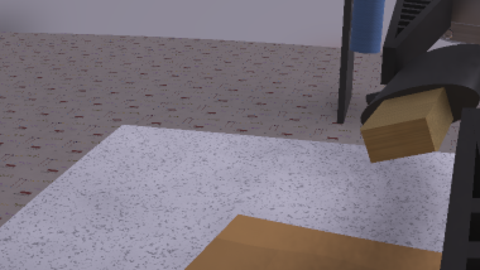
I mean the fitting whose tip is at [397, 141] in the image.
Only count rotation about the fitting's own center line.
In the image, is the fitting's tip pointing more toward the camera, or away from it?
Toward
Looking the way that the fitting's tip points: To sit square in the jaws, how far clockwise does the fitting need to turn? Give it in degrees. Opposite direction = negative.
-21
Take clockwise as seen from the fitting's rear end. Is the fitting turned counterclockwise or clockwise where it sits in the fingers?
Clockwise
